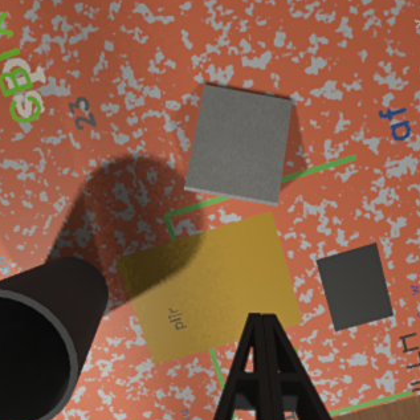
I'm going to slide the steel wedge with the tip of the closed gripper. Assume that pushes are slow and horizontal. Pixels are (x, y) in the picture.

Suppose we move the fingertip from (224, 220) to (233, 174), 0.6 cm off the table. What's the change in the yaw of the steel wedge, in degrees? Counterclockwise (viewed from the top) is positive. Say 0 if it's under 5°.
0
